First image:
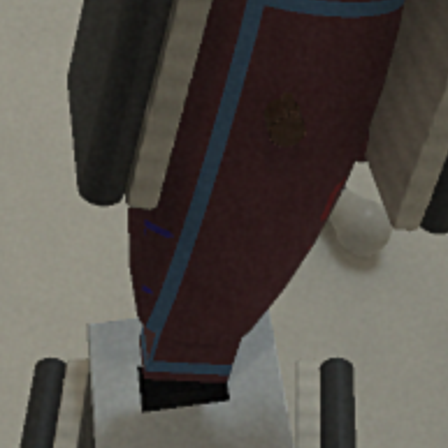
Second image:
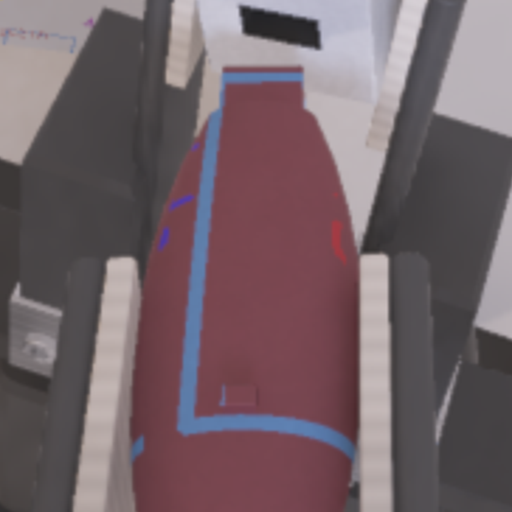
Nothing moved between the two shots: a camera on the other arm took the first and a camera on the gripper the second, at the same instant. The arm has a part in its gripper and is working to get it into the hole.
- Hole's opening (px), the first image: (183, 383)
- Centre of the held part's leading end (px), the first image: (182, 363)
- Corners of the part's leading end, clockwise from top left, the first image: (137, 342), (219, 347), (227, 383), (142, 379)
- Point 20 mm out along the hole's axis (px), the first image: (172, 245)
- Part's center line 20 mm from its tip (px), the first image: (236, 183)
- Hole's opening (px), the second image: (280, 27)
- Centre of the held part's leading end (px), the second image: (264, 81)
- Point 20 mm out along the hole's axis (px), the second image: (211, 207)
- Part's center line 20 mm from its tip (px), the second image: (254, 251)
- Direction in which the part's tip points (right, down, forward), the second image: [0.00, -0.63, 0.78]
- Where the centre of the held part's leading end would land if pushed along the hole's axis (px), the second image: (281, 36)
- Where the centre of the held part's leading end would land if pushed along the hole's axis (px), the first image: (184, 396)
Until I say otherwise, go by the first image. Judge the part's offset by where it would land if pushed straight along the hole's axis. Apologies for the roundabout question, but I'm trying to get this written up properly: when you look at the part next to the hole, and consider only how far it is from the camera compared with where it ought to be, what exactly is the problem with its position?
It's too close to the camera
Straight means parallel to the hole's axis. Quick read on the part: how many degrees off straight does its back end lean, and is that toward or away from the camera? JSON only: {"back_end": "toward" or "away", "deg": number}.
{"back_end": "away", "deg": 11}
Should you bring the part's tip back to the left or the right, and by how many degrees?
The right, 16°
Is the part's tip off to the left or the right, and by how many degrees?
The left, 16°
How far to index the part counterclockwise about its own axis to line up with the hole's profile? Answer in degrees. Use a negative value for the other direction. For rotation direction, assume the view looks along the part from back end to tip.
0
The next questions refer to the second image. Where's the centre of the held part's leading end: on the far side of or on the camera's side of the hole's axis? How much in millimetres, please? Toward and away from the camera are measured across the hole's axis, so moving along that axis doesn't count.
1.4 mm to the far side
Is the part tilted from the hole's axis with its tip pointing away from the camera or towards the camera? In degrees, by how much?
15 degrees away
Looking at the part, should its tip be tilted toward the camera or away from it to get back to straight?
toward
